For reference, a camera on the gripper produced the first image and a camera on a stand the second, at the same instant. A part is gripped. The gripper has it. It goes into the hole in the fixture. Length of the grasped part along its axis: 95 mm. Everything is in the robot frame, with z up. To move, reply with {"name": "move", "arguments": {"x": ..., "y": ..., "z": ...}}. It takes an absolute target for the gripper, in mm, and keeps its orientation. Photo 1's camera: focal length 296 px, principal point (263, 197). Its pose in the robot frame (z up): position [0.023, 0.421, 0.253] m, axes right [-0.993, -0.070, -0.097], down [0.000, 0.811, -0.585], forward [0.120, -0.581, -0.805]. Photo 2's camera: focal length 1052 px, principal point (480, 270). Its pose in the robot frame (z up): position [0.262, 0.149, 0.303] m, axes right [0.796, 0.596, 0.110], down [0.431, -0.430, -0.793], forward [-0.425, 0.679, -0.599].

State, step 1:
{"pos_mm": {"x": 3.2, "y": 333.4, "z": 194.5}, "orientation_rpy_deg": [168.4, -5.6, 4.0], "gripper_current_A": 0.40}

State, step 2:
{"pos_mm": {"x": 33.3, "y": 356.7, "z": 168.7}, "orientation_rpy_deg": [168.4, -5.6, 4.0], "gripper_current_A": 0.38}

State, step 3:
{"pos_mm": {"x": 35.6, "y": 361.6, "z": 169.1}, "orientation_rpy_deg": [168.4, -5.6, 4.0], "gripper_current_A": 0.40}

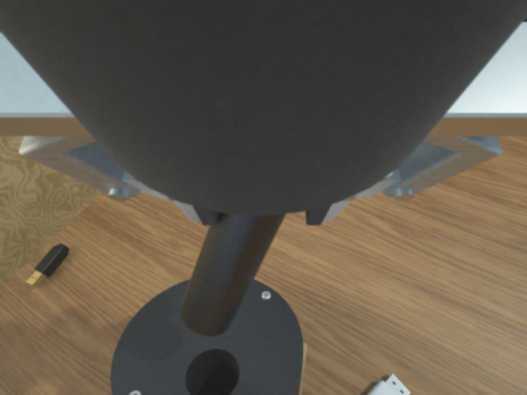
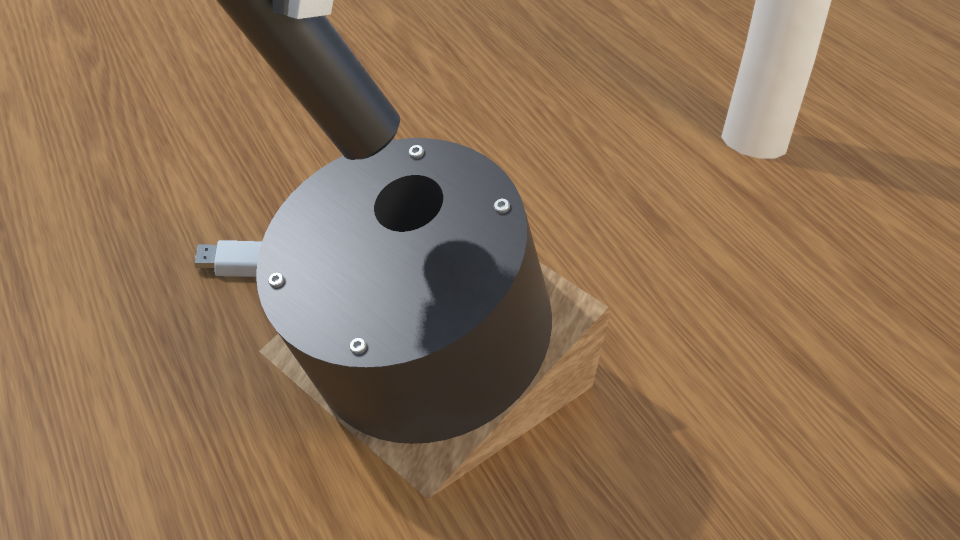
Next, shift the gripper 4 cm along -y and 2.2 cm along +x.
{"name": "move", "arguments": {"x": 57.6, "y": 321.6, "z": 169.1}}
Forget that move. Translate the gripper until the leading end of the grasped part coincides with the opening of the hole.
{"name": "move", "arguments": {"x": 37.6, "y": 381.1, "z": 134.9}}
